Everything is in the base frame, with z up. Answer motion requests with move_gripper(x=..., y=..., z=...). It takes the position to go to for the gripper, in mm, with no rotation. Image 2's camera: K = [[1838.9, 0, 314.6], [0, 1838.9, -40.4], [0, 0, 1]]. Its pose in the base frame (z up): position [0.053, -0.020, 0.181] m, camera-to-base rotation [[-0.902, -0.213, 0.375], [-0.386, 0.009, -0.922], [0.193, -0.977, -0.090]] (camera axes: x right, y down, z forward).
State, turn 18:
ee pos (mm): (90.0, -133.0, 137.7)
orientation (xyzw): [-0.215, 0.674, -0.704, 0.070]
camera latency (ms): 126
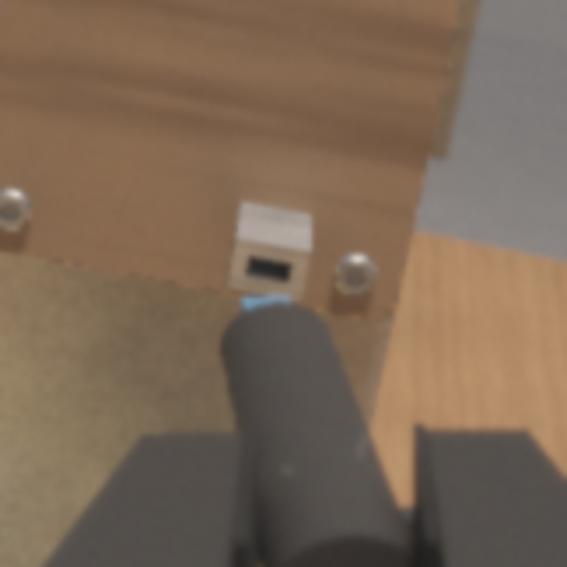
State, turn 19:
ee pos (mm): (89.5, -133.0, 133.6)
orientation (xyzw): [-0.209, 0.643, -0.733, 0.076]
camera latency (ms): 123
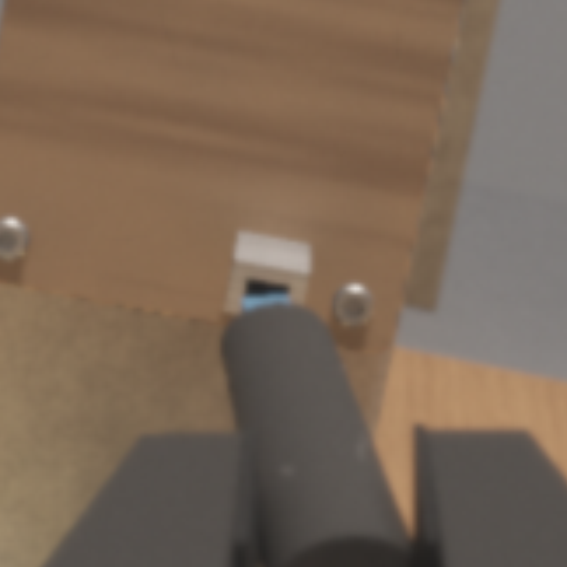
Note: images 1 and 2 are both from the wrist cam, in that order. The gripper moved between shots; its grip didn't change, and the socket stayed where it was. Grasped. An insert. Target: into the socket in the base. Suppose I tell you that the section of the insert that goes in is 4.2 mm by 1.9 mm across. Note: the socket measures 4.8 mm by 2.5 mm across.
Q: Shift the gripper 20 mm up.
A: move_gripper(x=89.5, y=-133.0, z=153.6)
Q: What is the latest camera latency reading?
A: 123 ms
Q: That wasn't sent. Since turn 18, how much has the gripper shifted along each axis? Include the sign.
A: (-0.5, 0.0, -4.1)
